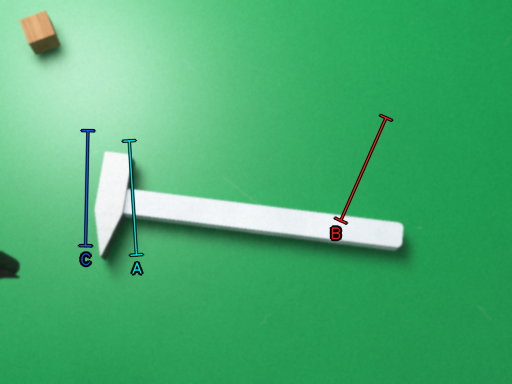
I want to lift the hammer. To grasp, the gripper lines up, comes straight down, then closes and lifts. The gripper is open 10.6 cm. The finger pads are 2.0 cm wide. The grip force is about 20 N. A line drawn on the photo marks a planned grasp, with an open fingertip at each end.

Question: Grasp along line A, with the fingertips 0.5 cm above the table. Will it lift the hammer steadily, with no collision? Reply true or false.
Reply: true

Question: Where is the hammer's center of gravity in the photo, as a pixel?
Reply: [135, 200]
